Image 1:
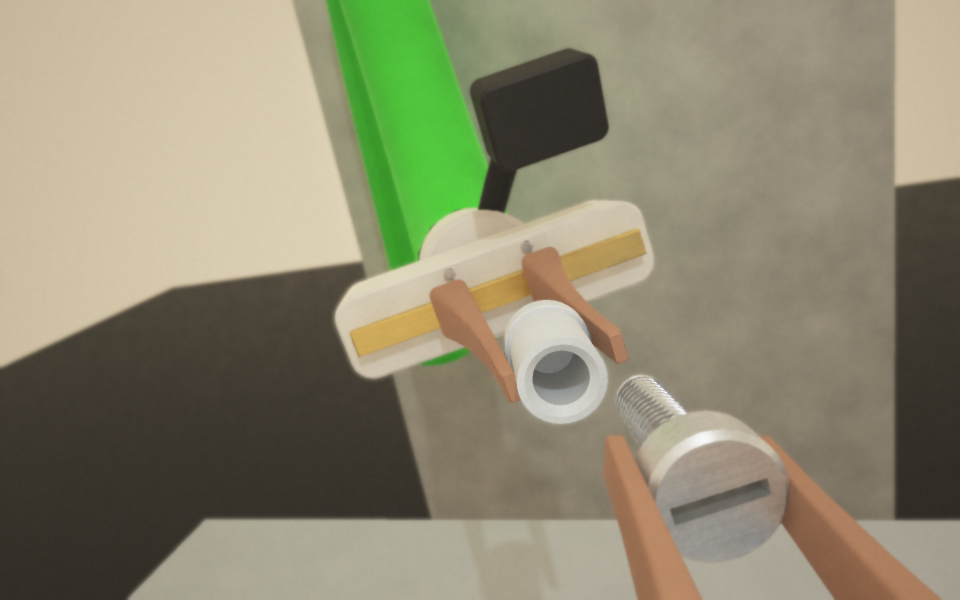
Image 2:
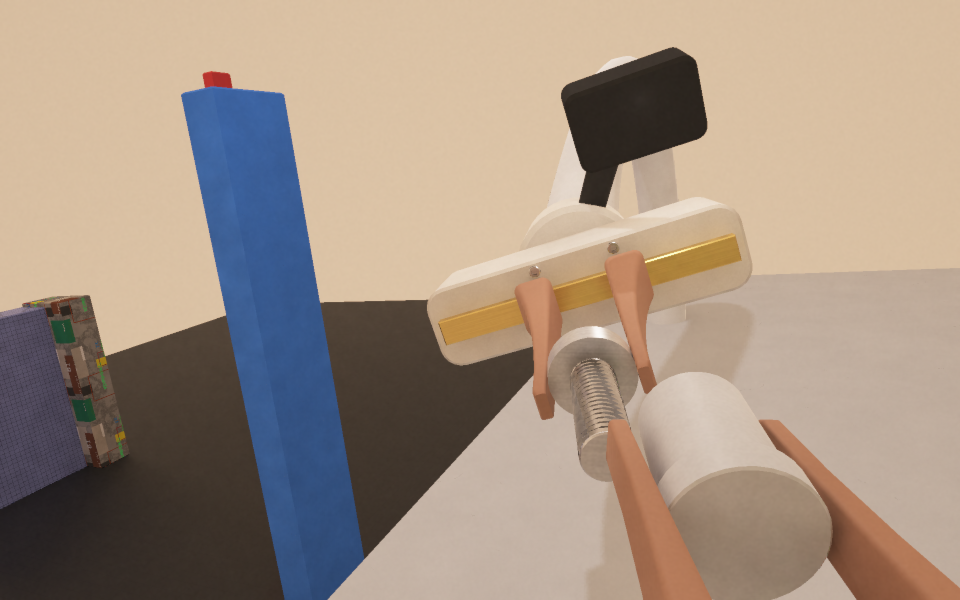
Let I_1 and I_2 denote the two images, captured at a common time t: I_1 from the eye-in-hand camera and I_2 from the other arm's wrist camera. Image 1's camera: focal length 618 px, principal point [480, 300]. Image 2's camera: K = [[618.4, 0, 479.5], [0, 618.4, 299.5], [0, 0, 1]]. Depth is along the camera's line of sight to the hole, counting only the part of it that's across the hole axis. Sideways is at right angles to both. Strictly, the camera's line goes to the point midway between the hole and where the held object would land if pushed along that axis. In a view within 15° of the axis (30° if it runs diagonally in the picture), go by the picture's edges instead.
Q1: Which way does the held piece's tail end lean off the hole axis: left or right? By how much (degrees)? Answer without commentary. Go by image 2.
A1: Left, 1°
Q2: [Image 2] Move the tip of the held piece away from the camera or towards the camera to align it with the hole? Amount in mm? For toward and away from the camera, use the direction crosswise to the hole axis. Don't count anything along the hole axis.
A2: Towards, 4.1 mm
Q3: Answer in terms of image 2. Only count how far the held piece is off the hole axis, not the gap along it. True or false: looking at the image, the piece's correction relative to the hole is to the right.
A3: True
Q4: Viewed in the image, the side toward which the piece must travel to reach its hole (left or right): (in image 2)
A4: Right
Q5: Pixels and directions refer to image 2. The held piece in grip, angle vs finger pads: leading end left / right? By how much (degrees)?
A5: Right, 1°
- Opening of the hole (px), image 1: [562, 381]
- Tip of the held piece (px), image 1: [639, 398]
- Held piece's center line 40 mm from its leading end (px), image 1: [708, 485]
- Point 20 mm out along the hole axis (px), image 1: [576, 415]
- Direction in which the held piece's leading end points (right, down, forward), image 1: [-0.03, -0.20, 0.98]
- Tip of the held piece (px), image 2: [608, 458]
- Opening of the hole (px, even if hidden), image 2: [692, 420]
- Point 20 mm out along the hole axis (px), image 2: [672, 375]
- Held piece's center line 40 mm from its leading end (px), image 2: [591, 372]
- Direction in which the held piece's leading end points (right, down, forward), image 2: [-0.09, 0.32, -0.94]
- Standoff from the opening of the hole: 0.2 mm
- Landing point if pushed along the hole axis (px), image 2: [608, 458]
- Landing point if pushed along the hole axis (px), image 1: [639, 398]
